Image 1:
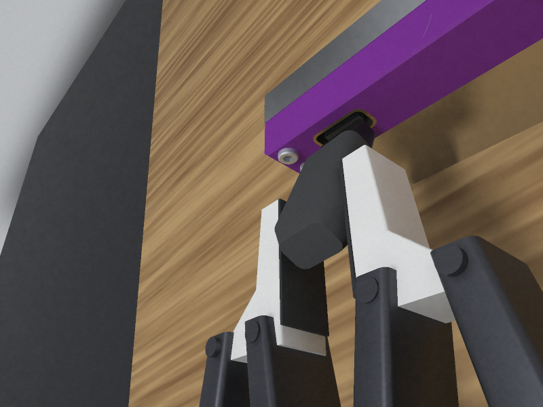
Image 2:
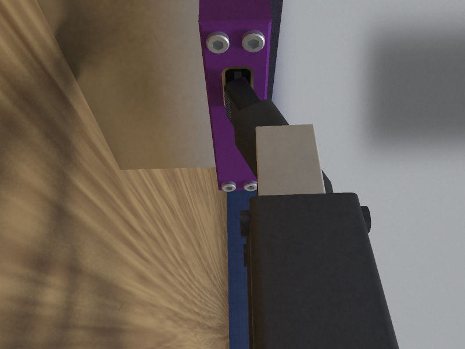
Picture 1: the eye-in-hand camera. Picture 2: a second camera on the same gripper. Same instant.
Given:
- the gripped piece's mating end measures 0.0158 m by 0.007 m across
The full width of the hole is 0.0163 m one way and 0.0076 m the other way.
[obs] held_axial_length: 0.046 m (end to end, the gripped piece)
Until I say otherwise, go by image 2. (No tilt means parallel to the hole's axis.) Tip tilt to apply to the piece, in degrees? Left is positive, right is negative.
-26.4°
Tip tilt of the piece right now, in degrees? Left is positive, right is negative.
+26.4°
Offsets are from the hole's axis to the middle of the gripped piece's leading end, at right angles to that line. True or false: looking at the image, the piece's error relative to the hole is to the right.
False
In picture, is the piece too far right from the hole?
No
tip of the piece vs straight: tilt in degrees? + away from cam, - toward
-4.2°
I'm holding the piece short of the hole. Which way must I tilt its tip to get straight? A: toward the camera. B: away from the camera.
B
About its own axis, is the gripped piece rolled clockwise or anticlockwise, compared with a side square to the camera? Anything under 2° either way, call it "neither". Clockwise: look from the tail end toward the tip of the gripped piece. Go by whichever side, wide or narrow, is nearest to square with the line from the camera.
clockwise
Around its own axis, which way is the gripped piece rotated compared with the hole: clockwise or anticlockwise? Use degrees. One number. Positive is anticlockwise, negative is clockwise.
1.8
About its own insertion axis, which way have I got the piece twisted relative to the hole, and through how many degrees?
Counterclockwise, through 1.8 degrees.
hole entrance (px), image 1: (344, 130)
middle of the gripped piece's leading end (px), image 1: (347, 141)
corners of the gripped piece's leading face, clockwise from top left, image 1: (318, 147), (361, 116), (377, 135), (334, 165)
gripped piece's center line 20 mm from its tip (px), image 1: (334, 179)
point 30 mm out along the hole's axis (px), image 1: (353, 223)
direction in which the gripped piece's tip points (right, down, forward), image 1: [0.29, -0.57, 0.77]
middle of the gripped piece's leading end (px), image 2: (234, 97)
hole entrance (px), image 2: (238, 89)
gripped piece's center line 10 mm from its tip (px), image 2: (250, 120)
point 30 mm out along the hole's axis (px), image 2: (240, 171)
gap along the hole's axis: 3 mm
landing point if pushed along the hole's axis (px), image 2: (234, 89)
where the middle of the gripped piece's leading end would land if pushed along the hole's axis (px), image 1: (346, 132)
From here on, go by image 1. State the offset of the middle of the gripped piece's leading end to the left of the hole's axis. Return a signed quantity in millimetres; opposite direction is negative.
-1
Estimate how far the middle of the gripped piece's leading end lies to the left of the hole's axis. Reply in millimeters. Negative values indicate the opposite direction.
-1
